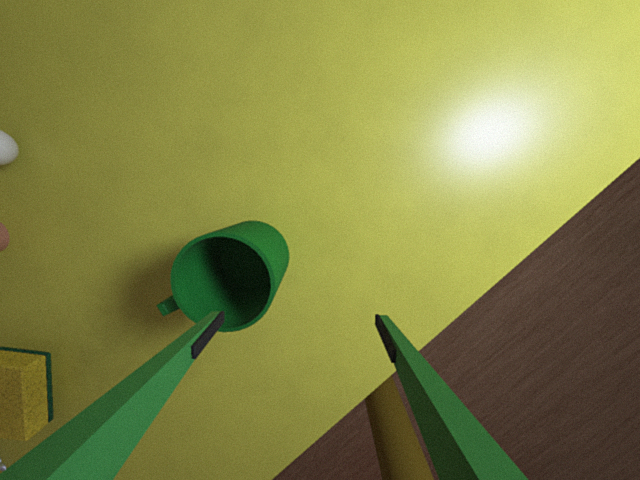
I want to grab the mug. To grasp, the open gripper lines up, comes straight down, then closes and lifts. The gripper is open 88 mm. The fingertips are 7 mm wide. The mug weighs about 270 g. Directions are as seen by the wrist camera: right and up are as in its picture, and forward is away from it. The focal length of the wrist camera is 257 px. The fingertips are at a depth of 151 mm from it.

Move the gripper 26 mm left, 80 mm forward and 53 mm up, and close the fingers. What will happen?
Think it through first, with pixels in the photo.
Open fingertips: (228, 230) and (326, 232)
Their height above the table: 76 mm
Way in: a finger hits the mug at (216, 237).
Answer: A finger hits the mug on the way in.

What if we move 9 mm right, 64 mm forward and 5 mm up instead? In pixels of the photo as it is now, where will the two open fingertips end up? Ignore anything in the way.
(264, 287) and (369, 289)

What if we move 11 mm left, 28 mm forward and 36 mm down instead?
(223, 355) and (350, 357)

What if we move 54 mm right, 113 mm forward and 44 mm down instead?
(318, 326) and (404, 328)

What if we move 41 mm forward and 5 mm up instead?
(245, 292) and (362, 295)
